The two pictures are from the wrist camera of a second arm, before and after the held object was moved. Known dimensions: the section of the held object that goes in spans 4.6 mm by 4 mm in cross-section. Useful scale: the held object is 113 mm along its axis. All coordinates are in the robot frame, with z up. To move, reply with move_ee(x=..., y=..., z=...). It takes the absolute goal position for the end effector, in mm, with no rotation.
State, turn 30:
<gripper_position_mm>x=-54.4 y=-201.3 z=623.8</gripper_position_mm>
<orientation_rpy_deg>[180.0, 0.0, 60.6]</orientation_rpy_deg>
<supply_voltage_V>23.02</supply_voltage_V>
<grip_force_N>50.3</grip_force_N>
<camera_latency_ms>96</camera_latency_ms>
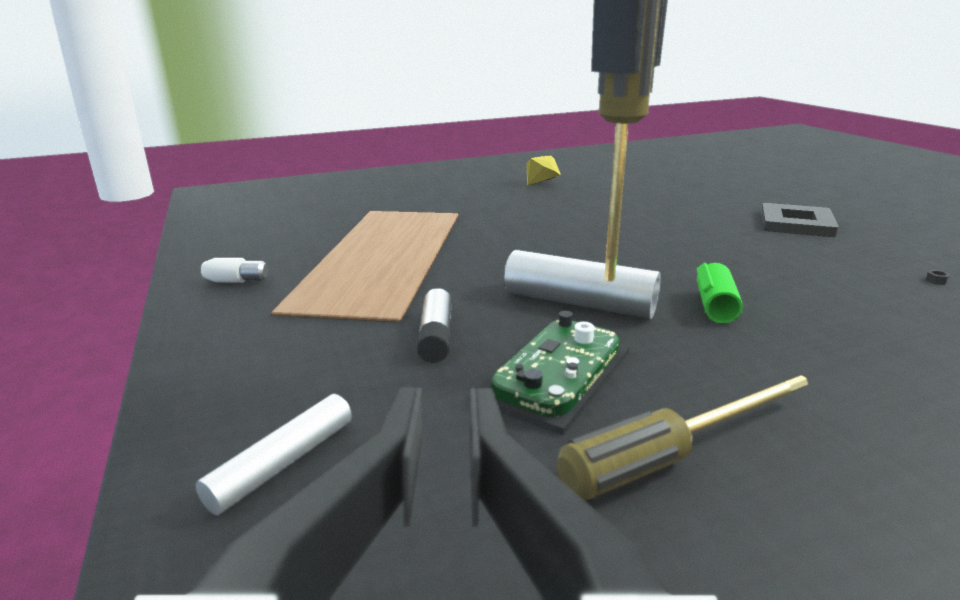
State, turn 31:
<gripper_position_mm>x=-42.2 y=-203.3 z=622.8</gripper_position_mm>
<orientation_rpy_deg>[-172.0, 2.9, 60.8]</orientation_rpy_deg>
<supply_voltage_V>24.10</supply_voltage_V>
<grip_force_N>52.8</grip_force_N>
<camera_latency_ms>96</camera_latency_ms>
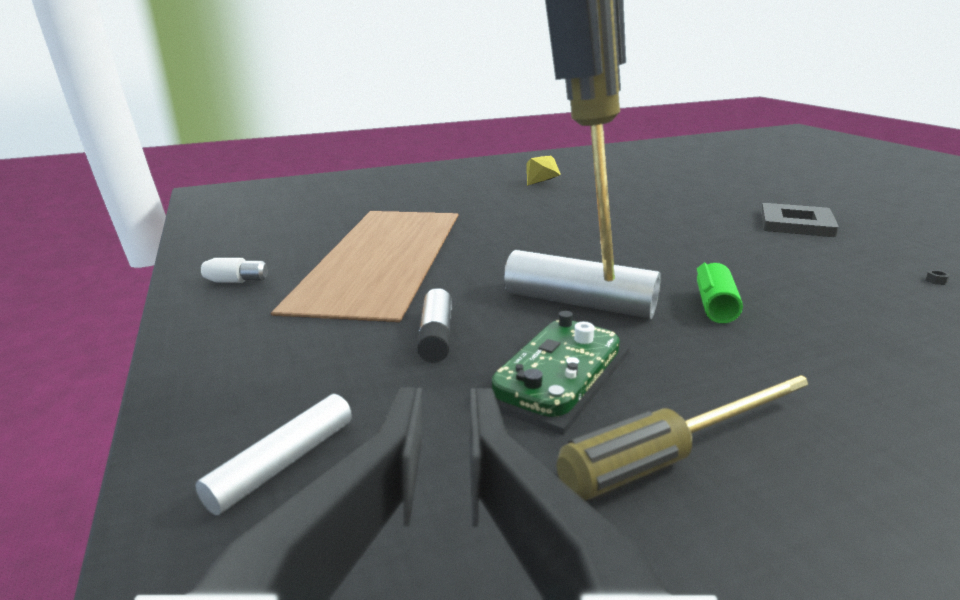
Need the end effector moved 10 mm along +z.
move_ee(x=-42.2, y=-203.3, z=632.8)
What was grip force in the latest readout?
52.8 N
